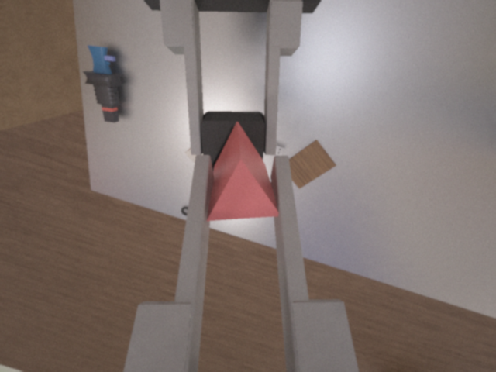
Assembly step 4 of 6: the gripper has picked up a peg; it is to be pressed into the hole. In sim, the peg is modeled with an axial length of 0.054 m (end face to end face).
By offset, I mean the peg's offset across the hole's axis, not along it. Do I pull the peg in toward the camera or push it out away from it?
Push it out away from the camera, 6.1 mm.
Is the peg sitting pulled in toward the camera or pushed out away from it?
Pulled in toward the camera, 6.1 mm.
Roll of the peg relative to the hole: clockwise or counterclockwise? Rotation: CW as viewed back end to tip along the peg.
Counterclockwise
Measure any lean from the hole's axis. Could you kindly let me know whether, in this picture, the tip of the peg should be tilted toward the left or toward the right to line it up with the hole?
The tip should be tilted toward the right.
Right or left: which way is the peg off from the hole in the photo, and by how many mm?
Right, 3.3 mm
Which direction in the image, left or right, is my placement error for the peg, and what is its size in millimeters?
Right, 3.3 mm
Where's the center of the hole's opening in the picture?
[233, 155]
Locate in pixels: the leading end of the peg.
[238, 151]
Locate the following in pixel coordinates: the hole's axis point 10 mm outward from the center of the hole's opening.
[232, 161]
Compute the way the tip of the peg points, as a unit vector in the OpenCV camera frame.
[-0.07, -0.50, 0.86]
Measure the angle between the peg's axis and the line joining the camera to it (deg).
22
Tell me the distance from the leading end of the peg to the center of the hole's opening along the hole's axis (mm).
7.6
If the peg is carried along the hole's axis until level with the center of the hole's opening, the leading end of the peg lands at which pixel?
[239, 147]
